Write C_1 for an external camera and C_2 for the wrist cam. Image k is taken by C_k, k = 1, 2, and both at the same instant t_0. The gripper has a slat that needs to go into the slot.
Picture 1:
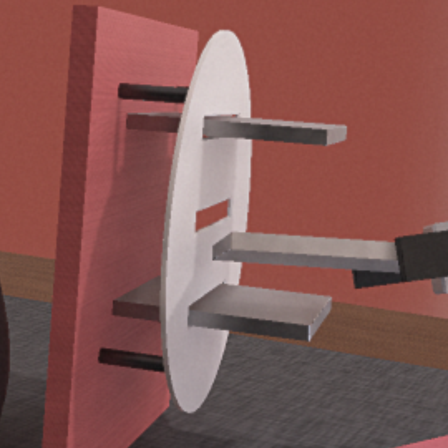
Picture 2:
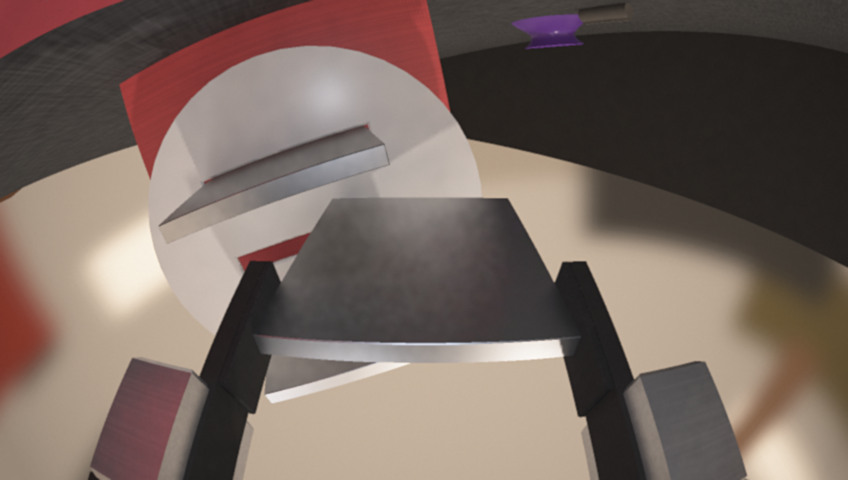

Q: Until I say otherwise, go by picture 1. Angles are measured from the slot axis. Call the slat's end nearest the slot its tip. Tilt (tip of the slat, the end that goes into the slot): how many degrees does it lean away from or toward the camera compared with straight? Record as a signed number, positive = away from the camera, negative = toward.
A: -16°

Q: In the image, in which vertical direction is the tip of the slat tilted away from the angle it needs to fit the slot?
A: Down

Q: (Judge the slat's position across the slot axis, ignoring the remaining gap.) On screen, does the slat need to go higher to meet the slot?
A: Yes

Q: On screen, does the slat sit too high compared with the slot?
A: No

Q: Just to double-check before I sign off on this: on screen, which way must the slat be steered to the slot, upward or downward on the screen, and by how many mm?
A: Upward, 10 mm

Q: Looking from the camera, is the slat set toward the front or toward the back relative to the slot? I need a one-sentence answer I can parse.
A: It is set toward the front.

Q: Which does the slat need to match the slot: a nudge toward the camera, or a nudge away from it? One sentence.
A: It needs a nudge away from the camera.

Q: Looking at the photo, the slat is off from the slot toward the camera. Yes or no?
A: Yes
